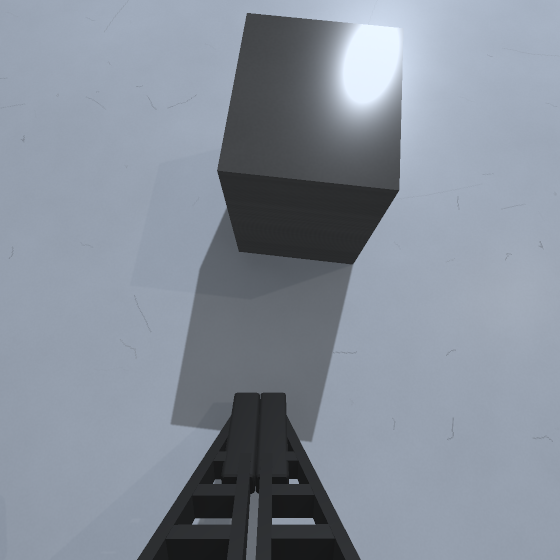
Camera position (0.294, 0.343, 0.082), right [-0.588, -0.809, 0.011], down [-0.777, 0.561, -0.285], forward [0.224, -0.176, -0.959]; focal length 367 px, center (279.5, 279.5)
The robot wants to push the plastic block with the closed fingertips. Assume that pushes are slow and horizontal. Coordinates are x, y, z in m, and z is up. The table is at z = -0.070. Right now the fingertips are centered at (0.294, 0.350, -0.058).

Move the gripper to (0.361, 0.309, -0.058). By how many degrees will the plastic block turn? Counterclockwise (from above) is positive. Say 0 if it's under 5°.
-17

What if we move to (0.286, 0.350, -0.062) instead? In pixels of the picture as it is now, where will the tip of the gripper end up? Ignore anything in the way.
(273, 418)

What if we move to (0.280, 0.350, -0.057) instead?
(283, 434)
